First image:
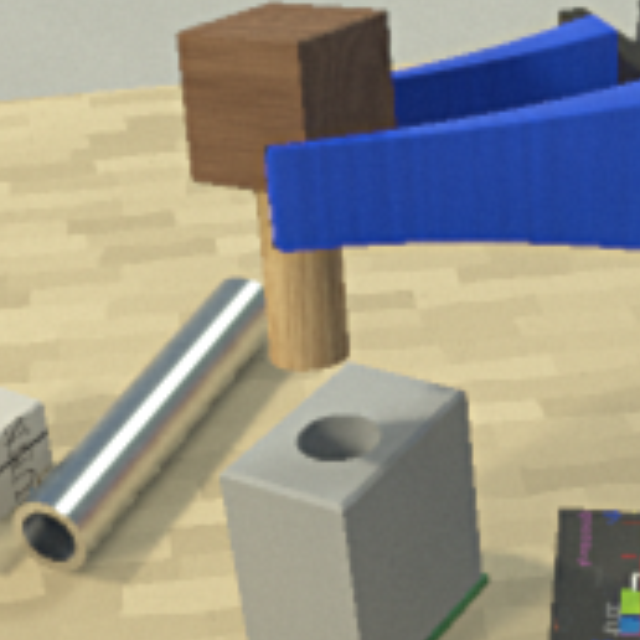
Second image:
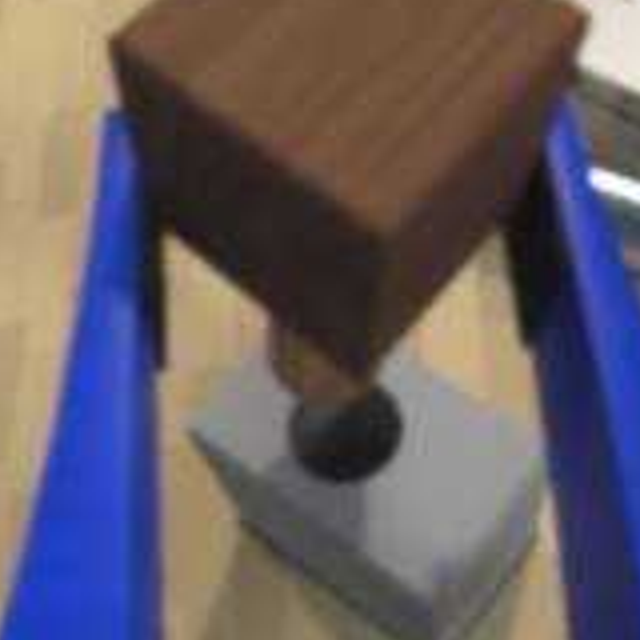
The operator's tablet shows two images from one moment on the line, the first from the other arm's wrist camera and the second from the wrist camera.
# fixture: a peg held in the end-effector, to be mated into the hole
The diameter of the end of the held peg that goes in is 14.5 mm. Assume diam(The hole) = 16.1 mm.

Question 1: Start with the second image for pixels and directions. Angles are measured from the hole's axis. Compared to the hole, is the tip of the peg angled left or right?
Left.
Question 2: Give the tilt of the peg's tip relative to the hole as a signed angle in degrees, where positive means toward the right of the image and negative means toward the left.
-8°
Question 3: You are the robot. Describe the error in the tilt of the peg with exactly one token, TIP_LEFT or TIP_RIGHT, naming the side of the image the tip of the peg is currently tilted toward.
TIP_LEFT
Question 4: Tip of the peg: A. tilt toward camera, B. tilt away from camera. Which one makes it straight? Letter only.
A
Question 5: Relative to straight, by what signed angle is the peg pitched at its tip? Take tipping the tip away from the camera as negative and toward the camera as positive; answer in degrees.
-5°
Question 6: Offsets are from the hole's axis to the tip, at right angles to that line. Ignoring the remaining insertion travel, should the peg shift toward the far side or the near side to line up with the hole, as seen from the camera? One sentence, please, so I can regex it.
It should shift toward the near side.
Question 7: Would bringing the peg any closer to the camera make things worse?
No
